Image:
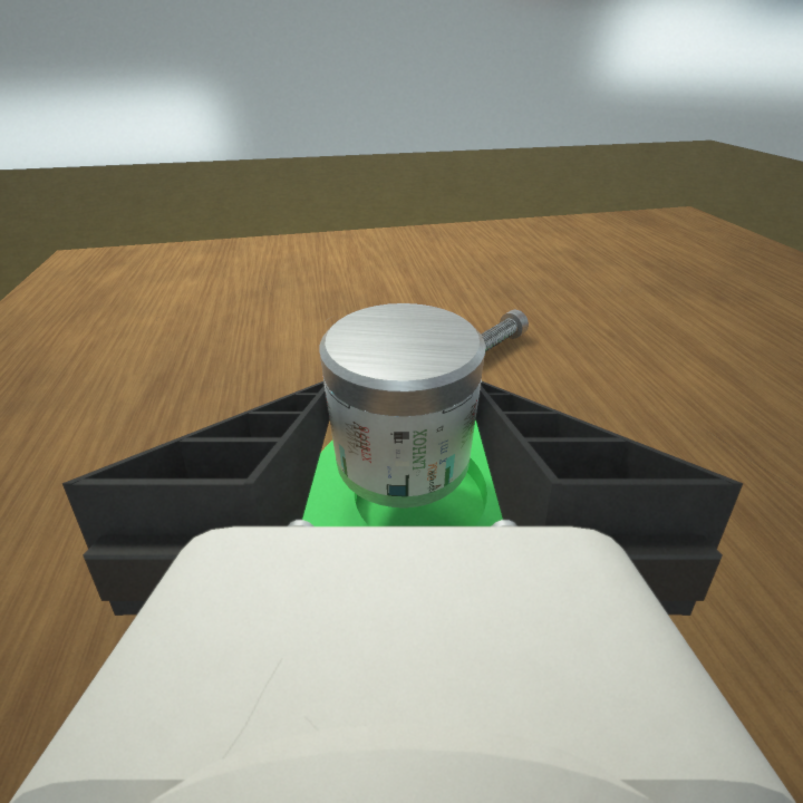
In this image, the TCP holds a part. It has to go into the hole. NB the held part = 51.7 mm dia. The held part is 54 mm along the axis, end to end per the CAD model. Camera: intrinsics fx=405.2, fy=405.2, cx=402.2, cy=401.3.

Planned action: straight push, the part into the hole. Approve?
No. Swing the part's rear end 3° to the near side, pivoting on its bottom. Shift the part 7.3 mm right. Then slide it straight in.
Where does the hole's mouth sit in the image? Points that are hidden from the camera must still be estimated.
(420, 486)
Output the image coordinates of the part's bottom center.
(402, 456)
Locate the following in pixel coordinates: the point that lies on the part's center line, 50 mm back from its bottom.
(402, 346)
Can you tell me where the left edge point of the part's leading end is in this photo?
(342, 455)
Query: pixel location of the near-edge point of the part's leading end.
(400, 506)
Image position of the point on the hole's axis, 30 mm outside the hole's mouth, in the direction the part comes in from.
(422, 437)
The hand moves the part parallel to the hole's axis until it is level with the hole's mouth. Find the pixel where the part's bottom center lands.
(402, 485)
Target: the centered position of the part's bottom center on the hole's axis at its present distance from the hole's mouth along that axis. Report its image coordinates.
(421, 458)
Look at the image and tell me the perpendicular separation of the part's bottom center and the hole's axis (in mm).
7.4 mm
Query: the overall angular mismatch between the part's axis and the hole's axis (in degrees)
3°
